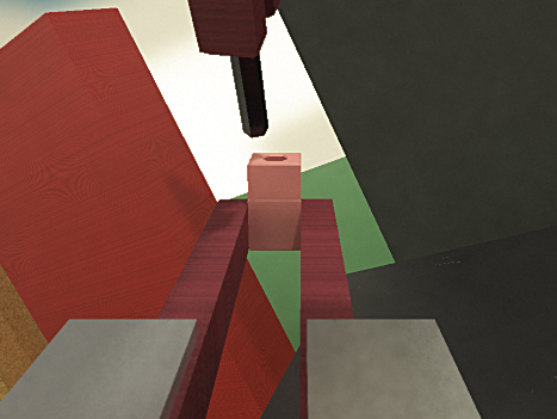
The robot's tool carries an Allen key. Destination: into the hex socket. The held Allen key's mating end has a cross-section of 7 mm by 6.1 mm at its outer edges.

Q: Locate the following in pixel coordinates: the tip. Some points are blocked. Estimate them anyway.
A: (256, 130)

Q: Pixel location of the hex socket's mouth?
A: (275, 157)

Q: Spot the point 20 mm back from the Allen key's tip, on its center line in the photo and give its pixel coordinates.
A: (246, 67)

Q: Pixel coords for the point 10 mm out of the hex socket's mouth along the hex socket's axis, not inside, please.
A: (274, 120)

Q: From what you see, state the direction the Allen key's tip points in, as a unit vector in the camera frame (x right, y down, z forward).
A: [0.04, 0.71, 0.70]

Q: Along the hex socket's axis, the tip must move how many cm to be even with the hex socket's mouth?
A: 0.72 cm

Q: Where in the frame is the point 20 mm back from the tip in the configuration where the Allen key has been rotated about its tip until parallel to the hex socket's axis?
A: (254, 53)

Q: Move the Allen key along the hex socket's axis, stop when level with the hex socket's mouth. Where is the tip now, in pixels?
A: (256, 157)

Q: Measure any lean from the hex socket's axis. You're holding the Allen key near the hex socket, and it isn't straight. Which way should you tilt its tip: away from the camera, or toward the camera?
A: toward

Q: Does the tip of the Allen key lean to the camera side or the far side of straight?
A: It leans to the far side, by 32°.

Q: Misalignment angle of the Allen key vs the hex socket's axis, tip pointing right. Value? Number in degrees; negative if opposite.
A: +5

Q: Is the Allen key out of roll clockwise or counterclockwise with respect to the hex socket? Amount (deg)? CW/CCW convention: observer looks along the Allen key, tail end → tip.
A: counterclockwise, 14 deg

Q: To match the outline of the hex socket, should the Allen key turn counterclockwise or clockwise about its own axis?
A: clockwise

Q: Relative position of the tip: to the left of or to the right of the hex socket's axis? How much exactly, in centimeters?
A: left, 0.50 cm

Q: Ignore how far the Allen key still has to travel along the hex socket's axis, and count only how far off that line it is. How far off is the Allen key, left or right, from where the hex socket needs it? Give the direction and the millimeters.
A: 5.0 mm left
